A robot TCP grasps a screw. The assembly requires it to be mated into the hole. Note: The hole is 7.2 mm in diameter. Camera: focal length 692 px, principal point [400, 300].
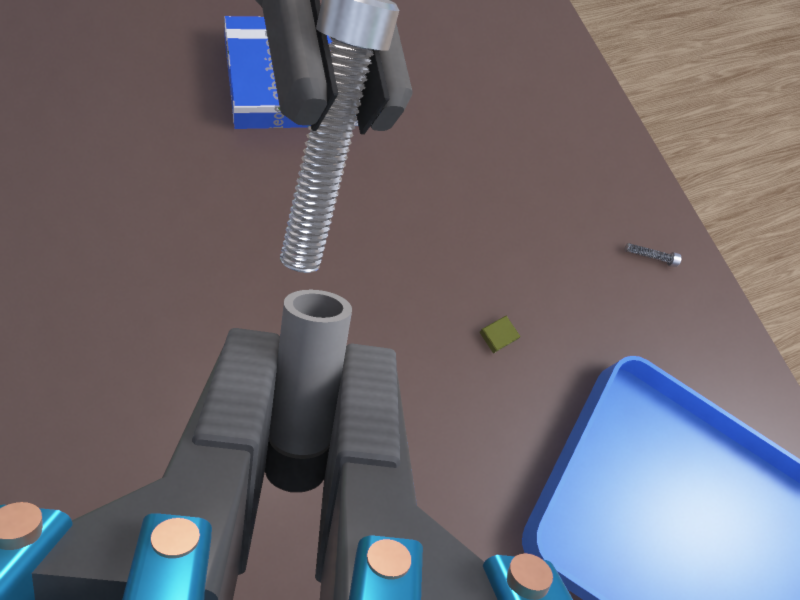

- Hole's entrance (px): [318, 305]
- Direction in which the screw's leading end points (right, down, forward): [-0.27, 0.85, 0.44]
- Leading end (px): [299, 263]
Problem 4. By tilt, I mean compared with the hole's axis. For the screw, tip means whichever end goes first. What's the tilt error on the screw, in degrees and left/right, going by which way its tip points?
5.9° left
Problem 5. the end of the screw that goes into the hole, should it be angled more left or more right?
right
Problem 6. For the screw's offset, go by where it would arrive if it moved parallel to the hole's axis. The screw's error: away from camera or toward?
Away from the camera.
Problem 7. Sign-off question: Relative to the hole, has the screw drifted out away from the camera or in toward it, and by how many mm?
Out away from the camera, 3.5 mm
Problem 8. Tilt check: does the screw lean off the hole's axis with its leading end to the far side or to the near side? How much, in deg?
Far side, 1.2°
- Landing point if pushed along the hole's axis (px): [296, 291]
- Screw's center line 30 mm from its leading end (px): [349, 52]
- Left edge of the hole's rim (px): [292, 302]
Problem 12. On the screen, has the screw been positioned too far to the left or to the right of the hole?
It has been positioned too far to the left.
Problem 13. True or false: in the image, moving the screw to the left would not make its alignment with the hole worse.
False
